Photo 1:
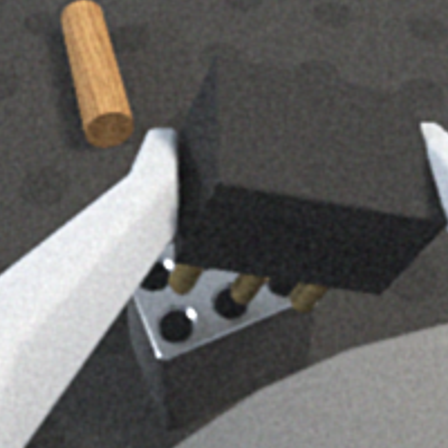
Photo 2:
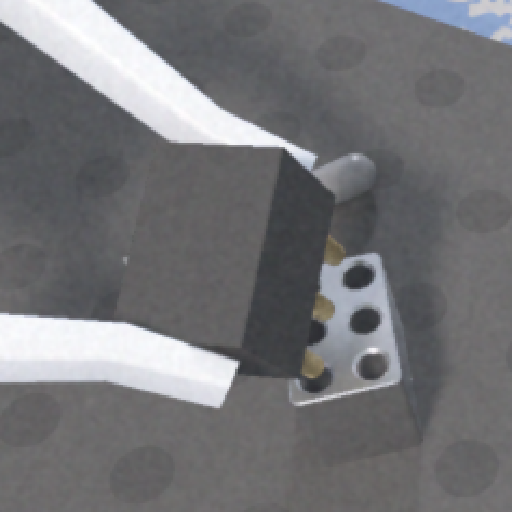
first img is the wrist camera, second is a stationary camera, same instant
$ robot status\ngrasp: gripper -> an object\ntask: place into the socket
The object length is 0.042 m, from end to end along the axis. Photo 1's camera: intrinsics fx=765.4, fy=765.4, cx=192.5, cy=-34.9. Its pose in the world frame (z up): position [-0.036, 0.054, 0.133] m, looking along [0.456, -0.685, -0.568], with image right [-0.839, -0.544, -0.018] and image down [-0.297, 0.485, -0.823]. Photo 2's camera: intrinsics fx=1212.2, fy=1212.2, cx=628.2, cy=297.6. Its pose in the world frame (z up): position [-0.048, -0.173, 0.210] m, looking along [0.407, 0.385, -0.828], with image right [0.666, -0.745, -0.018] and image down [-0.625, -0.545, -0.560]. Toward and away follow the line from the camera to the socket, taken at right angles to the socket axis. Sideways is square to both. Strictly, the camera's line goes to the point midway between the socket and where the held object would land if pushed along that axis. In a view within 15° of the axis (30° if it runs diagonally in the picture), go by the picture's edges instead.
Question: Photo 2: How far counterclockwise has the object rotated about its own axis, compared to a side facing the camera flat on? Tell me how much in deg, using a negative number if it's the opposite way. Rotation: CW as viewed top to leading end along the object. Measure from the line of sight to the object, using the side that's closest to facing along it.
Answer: 27
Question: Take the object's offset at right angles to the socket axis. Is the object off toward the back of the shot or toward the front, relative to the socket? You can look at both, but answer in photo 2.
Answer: Toward the front
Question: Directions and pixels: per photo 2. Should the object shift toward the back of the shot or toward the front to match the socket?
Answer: Toward the back
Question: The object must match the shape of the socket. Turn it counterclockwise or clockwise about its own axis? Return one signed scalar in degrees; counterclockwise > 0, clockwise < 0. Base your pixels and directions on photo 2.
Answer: 23
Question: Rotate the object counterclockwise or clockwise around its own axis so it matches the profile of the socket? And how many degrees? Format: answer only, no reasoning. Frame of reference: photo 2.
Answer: counterclockwise, 23 deg
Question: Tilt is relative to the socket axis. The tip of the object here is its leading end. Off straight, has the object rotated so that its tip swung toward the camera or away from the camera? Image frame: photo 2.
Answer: Away from the camera
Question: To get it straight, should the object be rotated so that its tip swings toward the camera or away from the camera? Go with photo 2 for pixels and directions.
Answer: Toward the camera
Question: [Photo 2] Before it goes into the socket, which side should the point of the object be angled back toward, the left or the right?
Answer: It should be angled back toward the left.
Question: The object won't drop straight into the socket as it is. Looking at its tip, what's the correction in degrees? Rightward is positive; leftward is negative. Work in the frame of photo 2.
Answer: -15°
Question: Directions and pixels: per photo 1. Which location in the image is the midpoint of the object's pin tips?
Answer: (240, 261)
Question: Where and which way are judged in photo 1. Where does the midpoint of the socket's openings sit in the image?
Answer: (218, 276)
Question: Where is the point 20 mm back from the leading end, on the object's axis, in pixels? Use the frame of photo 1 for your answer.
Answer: (277, 207)
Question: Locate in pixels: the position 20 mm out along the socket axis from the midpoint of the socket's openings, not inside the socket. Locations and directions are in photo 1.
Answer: (218, 215)
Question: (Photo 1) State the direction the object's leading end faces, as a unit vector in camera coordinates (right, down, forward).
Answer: [-0.29, 0.73, 0.62]
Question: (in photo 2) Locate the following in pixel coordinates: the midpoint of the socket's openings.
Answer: (336, 324)
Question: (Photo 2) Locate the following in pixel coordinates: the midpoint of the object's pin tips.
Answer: (297, 308)
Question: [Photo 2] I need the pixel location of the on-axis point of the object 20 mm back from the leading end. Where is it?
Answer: (253, 278)
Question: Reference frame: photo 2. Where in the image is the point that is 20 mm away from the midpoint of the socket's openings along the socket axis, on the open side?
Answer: (315, 271)
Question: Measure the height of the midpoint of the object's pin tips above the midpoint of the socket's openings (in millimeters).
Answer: 11.7 mm
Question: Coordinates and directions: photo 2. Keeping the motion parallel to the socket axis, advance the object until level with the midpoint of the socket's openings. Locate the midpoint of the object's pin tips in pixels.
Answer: (310, 338)
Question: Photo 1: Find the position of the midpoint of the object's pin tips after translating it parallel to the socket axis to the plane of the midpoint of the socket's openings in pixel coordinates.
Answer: (239, 296)
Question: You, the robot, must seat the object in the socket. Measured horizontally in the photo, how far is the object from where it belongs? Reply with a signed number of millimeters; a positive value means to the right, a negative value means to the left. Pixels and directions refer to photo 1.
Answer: +4.4 mm
